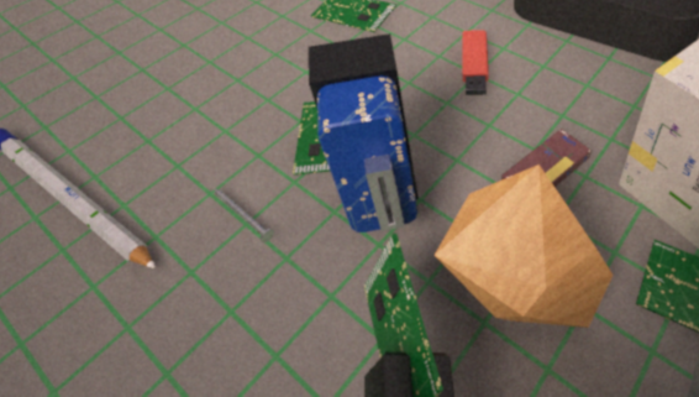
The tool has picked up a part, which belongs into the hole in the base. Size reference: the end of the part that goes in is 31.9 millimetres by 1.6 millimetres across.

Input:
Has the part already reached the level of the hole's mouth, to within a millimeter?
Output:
No
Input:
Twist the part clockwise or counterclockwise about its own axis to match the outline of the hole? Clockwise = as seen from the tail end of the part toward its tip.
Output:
Counterclockwise
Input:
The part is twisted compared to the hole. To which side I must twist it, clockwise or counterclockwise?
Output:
Counterclockwise
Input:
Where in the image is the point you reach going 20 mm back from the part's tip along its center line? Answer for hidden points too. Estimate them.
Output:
[393, 314]
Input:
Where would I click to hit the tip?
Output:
[379, 260]
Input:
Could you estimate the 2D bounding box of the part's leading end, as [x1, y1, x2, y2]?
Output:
[363, 232, 396, 285]
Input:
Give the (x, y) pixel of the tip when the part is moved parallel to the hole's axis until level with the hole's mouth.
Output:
[373, 205]
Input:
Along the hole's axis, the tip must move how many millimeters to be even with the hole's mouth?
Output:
23.0 mm
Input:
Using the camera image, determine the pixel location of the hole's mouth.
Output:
[386, 202]
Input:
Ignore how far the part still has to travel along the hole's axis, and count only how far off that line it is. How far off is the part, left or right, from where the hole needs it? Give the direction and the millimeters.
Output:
4.9 mm left
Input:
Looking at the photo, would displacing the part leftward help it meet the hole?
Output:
No
